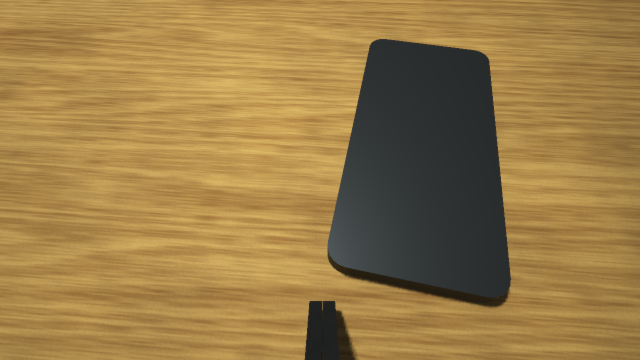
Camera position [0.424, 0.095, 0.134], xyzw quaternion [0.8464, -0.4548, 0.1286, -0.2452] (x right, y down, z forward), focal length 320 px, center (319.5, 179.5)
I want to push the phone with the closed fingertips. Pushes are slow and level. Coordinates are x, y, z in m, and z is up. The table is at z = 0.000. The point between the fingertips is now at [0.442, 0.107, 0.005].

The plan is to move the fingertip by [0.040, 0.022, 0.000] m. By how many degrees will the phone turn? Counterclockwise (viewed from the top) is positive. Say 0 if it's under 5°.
-10
